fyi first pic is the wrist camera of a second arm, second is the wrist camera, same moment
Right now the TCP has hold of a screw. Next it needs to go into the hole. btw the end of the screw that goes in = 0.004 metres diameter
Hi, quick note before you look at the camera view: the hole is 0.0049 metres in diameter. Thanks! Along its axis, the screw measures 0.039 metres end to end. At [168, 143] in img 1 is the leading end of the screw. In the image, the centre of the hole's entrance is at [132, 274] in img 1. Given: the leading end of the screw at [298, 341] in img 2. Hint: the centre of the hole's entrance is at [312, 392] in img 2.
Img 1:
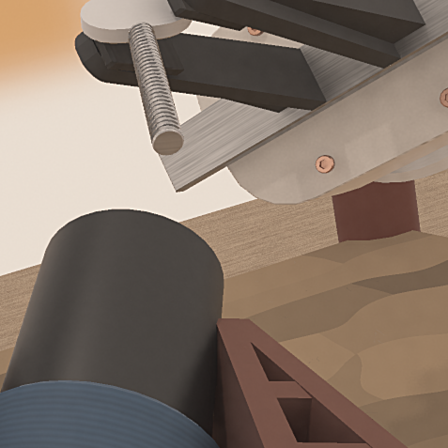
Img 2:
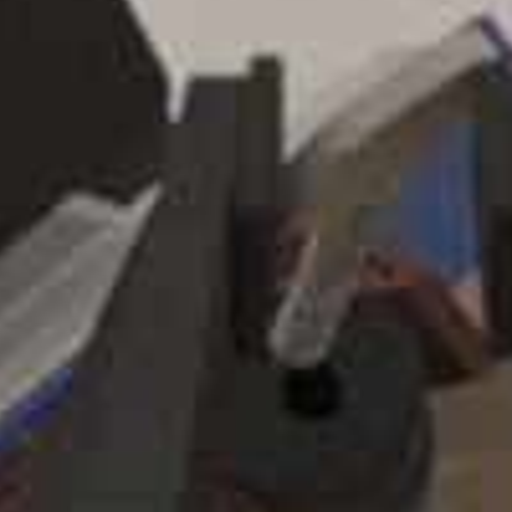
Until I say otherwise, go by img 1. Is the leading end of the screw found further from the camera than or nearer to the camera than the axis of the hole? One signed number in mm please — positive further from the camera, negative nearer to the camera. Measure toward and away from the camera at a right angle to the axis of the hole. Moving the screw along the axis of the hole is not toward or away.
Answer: 1

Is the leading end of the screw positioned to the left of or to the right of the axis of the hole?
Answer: Right

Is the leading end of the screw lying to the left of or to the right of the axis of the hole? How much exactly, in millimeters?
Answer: Right, 1 mm

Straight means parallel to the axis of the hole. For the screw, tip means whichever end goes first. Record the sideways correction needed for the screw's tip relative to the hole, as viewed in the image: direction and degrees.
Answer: Left, 14.4°

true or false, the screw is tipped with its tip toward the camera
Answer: true

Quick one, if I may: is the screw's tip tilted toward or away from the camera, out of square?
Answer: Toward
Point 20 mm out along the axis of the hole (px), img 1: [156, 152]
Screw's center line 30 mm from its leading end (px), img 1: [138, 24]
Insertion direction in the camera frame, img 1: [-0.20, 0.71, -0.67]
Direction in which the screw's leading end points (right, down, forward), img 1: [0.06, 0.71, -0.70]
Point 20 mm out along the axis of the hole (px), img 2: [305, 334]
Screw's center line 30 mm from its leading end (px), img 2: [378, 152]
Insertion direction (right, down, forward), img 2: [0.00, 0.36, 0.93]
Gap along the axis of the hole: 23 mm
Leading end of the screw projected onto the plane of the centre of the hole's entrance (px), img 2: [307, 407]
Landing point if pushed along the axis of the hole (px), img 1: [143, 280]

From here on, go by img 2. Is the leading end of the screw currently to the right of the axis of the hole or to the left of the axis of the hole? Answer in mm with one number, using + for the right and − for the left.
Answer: 0

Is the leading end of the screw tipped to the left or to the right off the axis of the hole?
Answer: Left

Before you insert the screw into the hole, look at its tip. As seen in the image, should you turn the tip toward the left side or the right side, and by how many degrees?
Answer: The right side, 11.0 degrees
